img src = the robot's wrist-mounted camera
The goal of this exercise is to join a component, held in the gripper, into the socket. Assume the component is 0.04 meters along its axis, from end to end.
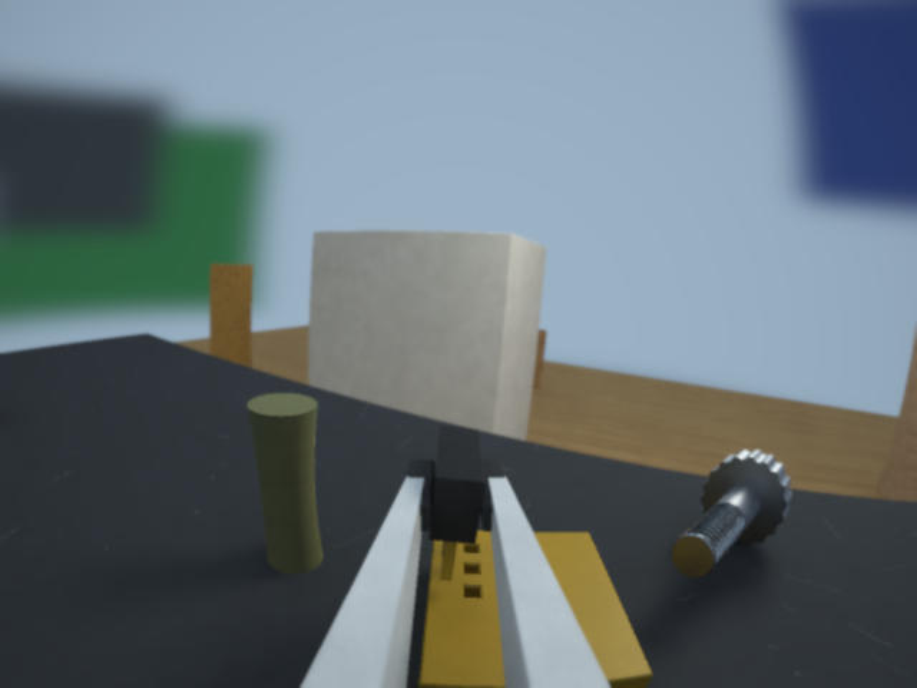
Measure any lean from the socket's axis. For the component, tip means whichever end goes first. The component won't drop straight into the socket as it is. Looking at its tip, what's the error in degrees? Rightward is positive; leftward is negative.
-2°
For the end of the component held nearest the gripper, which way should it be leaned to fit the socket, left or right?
left
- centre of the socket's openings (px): (471, 568)
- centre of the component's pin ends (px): (446, 553)
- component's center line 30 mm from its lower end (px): (456, 478)
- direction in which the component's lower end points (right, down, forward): [-0.11, 0.98, 0.18]
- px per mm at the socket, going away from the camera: 1.8
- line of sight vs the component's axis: 51 degrees
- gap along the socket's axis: 5.0 mm
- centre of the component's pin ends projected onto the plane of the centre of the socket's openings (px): (445, 565)
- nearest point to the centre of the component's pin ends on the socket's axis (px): (472, 557)
